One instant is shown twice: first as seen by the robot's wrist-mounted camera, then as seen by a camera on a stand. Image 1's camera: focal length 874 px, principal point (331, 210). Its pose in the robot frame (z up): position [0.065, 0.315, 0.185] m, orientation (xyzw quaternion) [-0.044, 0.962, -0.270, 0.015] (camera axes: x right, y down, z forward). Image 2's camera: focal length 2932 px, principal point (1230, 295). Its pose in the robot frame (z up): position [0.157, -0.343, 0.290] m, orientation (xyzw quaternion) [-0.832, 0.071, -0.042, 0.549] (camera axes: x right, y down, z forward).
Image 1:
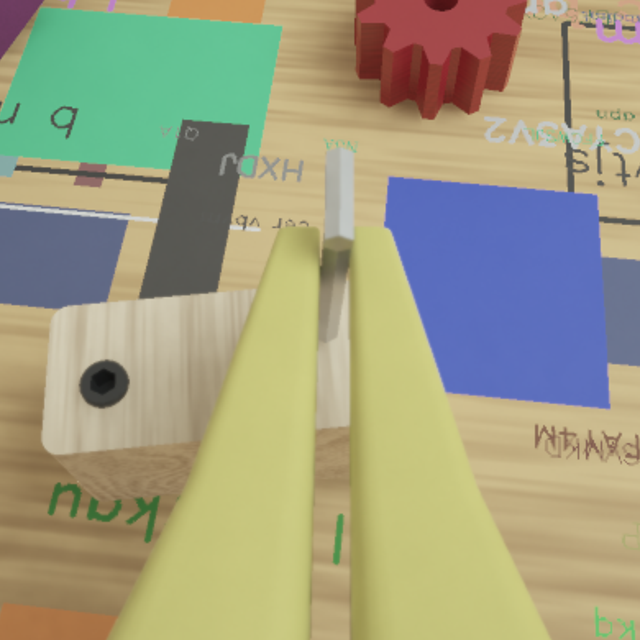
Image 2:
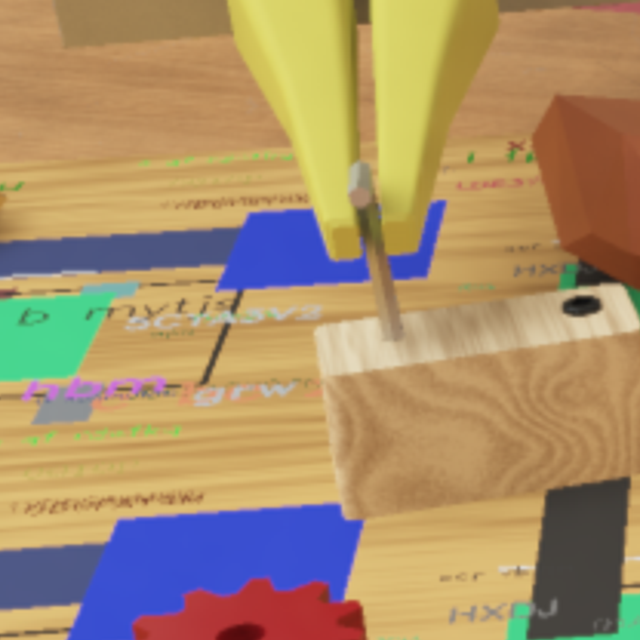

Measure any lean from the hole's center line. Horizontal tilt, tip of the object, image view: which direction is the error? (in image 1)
Left
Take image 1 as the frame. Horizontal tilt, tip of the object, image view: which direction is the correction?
Right
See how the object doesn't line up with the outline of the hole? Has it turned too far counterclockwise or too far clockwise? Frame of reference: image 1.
clockwise
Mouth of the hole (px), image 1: (102, 381)
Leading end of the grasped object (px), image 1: (325, 331)
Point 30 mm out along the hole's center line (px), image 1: (57, 311)
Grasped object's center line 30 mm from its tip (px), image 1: (335, 253)
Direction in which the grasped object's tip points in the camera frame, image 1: [-0.06, 0.52, 0.85]
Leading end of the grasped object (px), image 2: (394, 338)
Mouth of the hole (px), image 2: (581, 302)
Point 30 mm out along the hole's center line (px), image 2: (568, 174)
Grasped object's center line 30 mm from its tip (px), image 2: (367, 208)
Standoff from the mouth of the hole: 0.3 mm
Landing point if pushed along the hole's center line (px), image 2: (394, 339)
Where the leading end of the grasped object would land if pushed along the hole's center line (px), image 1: (325, 332)
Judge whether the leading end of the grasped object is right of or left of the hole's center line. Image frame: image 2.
Left
